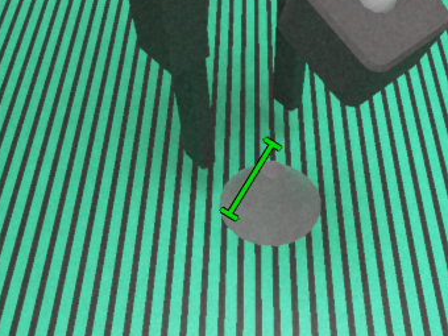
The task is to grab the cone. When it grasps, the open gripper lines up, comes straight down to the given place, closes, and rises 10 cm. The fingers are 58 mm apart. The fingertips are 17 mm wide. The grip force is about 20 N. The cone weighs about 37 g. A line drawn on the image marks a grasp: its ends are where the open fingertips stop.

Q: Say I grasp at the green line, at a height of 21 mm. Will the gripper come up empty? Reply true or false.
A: true
